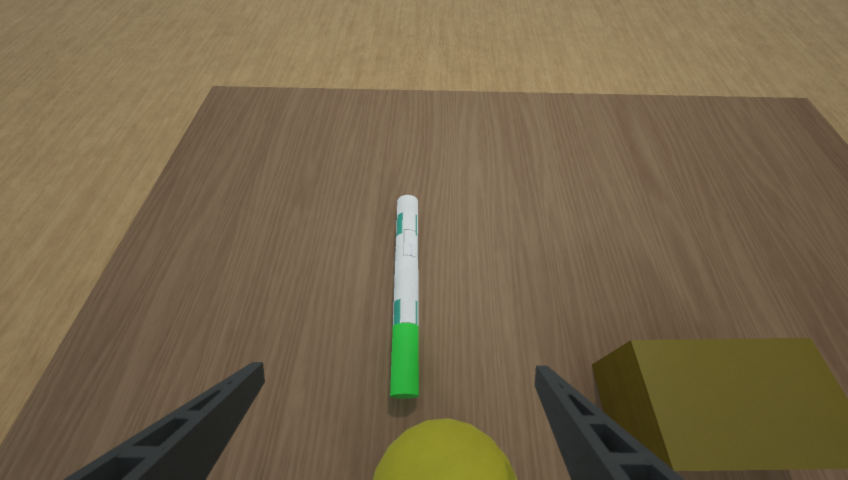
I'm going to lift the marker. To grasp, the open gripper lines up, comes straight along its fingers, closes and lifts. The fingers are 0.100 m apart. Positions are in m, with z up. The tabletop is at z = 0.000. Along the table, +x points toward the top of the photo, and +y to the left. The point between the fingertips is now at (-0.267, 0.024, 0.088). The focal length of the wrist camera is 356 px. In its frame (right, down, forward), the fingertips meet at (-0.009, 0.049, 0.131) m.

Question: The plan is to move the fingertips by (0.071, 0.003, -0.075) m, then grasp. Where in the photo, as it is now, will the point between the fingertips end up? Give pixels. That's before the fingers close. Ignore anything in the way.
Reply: (405, 286)

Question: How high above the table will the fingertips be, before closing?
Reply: 0.013 m

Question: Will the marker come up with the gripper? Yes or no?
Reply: Yes

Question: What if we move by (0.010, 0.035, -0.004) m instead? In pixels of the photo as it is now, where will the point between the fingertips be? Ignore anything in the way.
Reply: (311, 349)

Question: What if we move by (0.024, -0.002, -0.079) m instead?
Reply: (412, 361)

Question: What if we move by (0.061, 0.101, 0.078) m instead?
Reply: (25, 81)

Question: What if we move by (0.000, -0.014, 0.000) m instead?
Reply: (435, 373)
